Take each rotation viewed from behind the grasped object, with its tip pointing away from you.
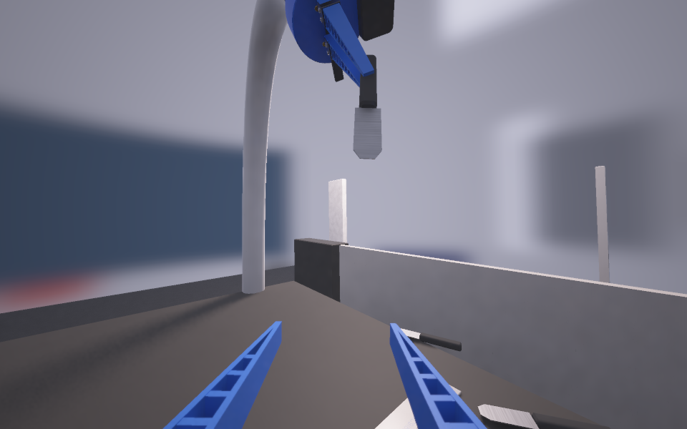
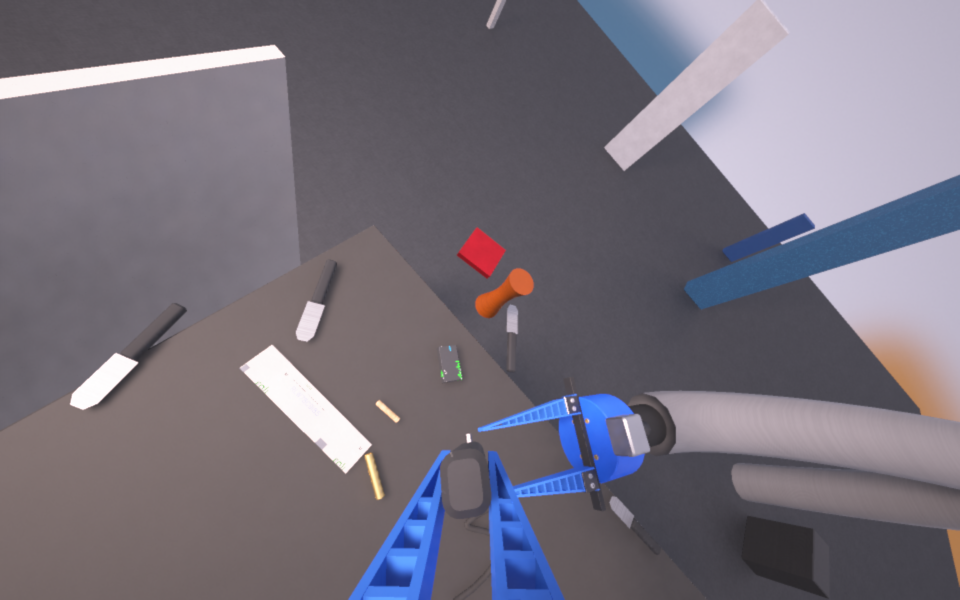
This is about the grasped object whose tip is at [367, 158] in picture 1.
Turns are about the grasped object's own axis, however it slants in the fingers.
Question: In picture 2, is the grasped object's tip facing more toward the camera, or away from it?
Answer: Away
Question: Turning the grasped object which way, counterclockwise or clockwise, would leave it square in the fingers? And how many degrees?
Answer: 8.6° clockwise
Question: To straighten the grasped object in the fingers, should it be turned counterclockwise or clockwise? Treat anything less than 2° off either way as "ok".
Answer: Clockwise
